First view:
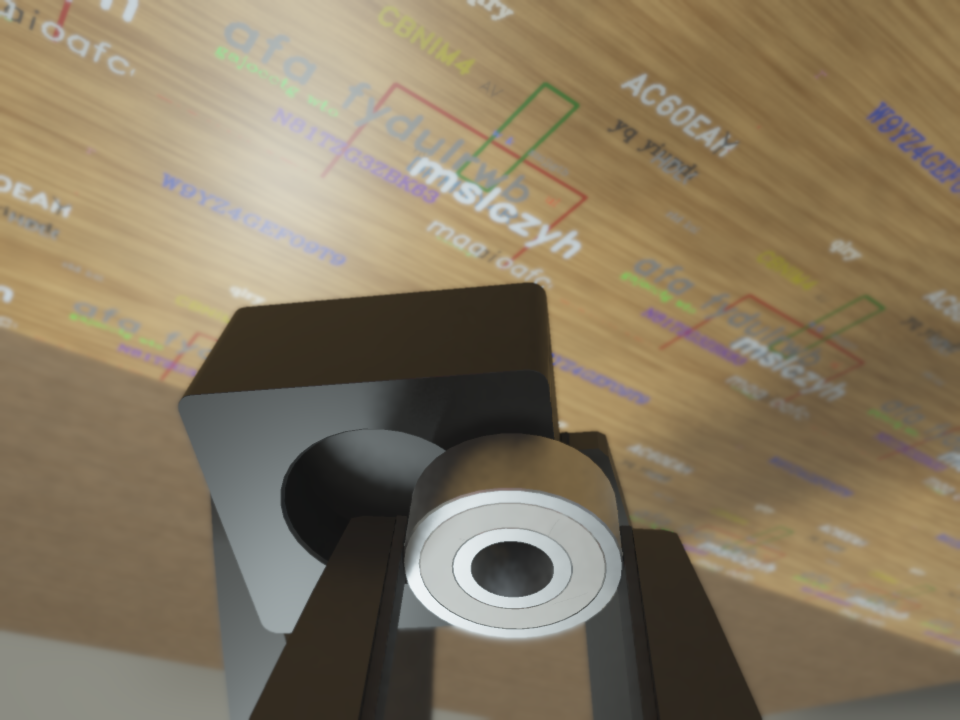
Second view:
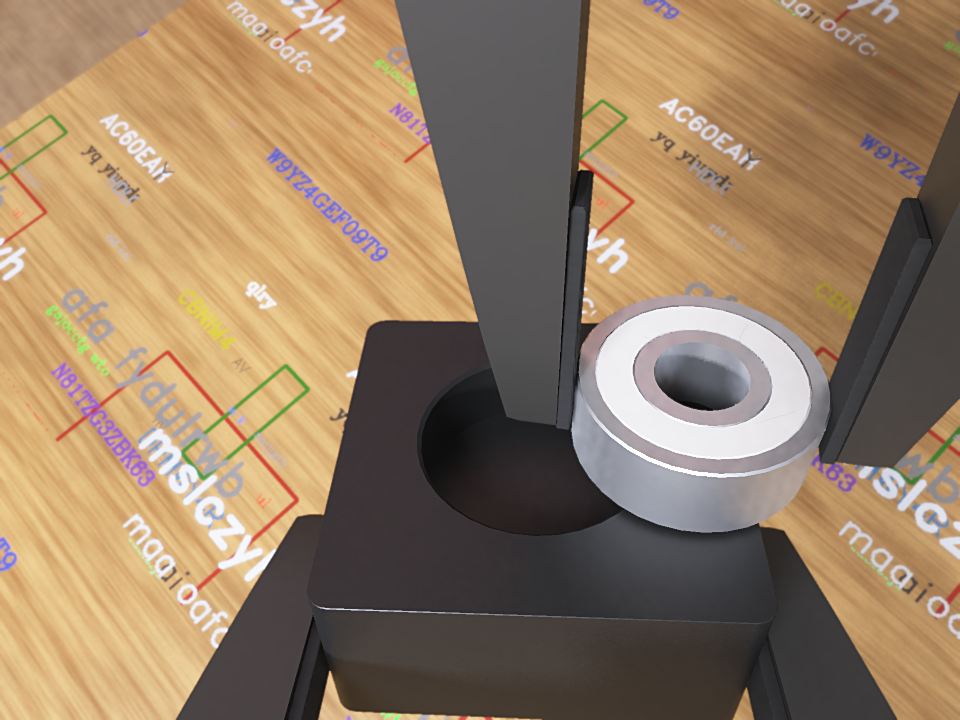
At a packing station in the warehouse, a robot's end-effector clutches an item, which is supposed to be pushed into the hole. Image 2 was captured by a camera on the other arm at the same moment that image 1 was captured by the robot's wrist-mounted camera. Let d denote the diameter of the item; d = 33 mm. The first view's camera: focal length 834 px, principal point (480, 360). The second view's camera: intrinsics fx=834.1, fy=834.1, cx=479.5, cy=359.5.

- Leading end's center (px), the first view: (513, 512)
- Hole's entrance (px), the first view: (383, 511)
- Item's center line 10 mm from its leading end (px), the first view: (512, 559)
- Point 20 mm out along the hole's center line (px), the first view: (362, 606)
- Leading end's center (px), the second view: (687, 433)
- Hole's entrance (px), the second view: (535, 436)
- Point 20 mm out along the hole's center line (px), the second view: (538, 332)
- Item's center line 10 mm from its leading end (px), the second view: (699, 385)
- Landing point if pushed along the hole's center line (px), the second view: (686, 441)
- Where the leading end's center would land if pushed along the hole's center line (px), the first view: (513, 505)
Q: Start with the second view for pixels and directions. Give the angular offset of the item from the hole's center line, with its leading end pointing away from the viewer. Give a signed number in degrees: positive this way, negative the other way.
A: 2.4
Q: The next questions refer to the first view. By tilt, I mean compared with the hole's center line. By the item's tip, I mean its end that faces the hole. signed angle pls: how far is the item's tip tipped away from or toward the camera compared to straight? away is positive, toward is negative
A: -2.3°
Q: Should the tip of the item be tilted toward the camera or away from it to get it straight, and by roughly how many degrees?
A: Away from the camera, 2.3°
